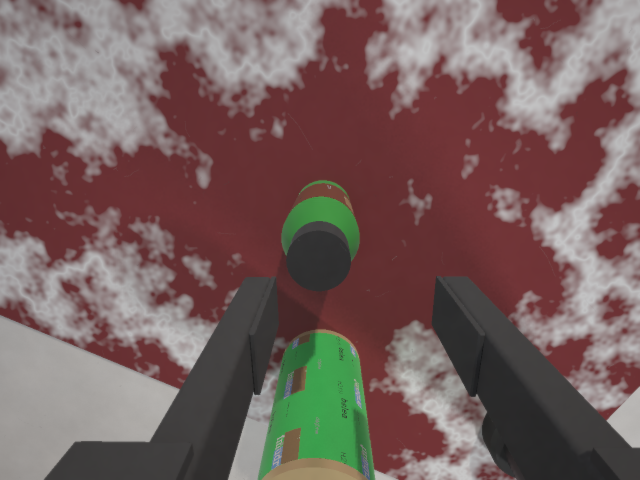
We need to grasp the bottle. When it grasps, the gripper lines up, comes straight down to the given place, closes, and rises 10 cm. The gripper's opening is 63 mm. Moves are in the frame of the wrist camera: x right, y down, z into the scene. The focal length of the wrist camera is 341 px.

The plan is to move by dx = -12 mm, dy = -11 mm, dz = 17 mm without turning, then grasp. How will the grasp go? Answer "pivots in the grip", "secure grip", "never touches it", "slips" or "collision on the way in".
secure grip

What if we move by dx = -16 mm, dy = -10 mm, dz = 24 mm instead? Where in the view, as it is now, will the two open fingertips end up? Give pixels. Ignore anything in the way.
(250, 271) and (382, 271)

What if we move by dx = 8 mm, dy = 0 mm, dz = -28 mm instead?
(292, 316) and (488, 316)

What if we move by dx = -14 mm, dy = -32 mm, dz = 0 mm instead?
(242, 221) and (397, 220)
